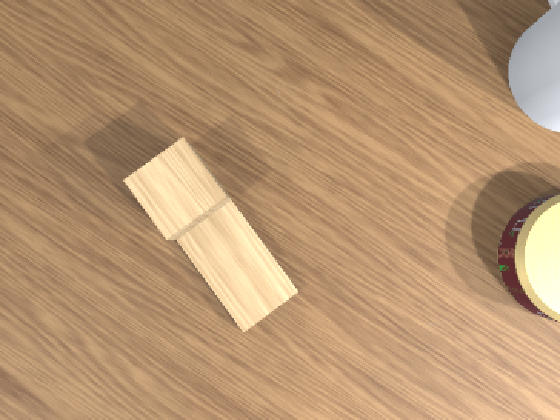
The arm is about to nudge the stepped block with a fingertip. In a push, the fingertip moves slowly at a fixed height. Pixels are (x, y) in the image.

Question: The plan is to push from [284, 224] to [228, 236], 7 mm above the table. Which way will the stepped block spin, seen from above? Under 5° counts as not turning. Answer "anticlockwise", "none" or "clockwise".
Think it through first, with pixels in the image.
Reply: In the image, it goes mostly left.
The center of mass is at [197, 212].
The push's line passes below the center of mass.
Pushing left, below the center of mass, turns it clockwise.
Answer: clockwise
